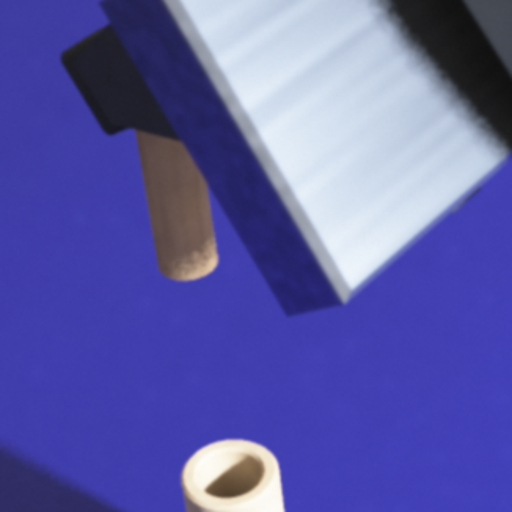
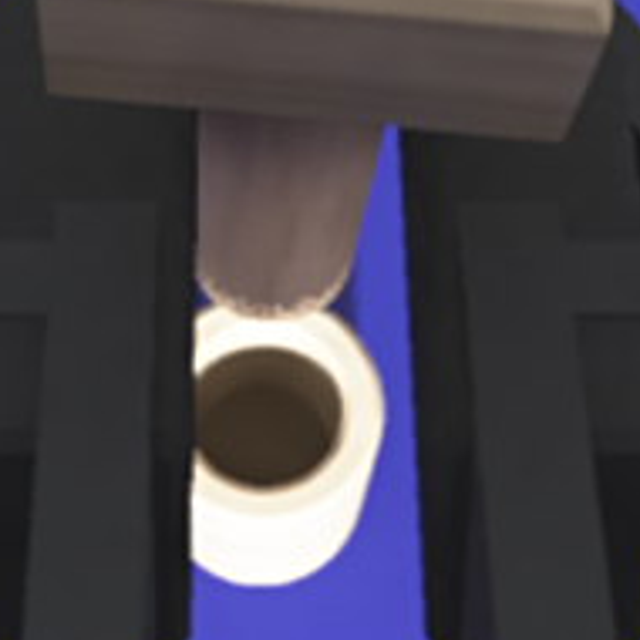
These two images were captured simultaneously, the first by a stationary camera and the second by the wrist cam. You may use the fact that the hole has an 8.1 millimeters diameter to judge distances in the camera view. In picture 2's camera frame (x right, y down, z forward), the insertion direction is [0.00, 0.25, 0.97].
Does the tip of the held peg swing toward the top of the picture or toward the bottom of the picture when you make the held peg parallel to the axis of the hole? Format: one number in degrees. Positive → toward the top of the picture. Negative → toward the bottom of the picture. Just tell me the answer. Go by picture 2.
2
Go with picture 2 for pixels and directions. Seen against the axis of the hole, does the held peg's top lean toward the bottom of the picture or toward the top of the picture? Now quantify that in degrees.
up, 2°
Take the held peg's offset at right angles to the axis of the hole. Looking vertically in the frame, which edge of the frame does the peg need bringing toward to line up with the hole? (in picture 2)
The bottom edge
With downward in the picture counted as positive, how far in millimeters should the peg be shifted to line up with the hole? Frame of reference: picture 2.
+2 mm
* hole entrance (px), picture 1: (229, 472)
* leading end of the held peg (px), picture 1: (187, 262)
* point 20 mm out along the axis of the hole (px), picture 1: (211, 349)
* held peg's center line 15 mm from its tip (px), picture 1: (169, 149)
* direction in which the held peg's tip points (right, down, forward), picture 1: [0.08, 0.82, 0.57]
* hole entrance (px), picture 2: (264, 407)
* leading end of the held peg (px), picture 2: (271, 243)
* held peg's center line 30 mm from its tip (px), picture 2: (303, 25)
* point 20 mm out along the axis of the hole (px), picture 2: (267, 339)
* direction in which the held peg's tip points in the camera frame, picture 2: [-0.03, 0.28, 0.96]
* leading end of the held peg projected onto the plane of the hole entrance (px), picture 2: (265, 369)
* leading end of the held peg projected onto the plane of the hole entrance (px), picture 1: (218, 465)
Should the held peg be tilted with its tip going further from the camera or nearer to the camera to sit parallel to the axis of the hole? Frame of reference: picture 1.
further
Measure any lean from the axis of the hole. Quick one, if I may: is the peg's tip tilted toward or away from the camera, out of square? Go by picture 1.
Toward
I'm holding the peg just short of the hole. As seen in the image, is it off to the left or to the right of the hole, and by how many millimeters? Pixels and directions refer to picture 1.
To the left, 1 mm
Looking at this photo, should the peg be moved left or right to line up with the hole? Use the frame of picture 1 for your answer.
It should be moved right.
